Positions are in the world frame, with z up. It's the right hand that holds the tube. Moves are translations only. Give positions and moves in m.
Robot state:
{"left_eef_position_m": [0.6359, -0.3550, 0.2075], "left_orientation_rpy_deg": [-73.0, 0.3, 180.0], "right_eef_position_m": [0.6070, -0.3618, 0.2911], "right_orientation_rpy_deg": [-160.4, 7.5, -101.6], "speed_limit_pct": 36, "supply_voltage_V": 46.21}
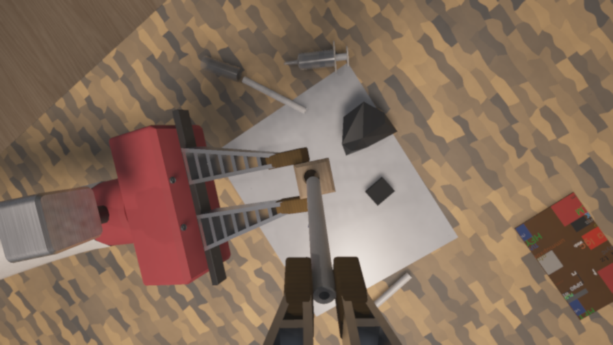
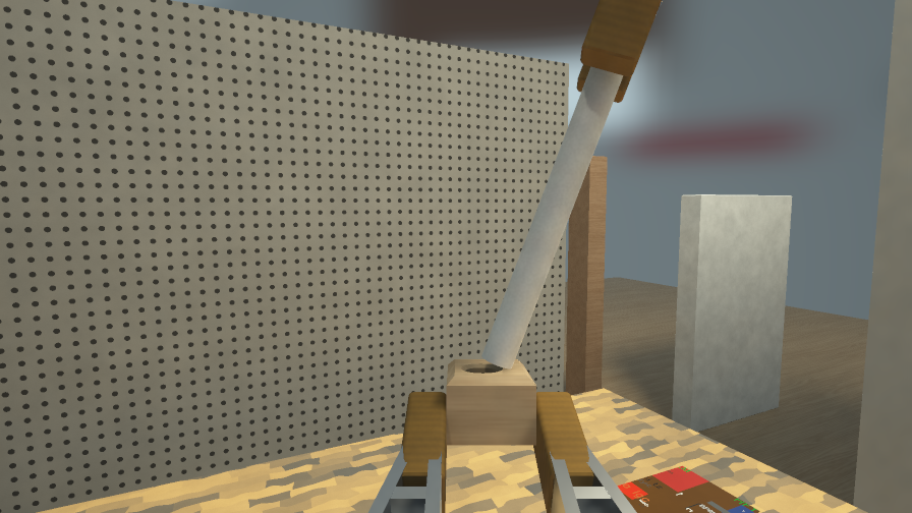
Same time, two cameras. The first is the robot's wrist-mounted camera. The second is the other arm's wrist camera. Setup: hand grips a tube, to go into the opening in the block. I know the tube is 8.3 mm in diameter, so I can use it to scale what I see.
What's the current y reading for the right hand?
-0.3618

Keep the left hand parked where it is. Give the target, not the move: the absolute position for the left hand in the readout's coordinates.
[0.6359, -0.3550, 0.2075]

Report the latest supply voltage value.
46.21 V
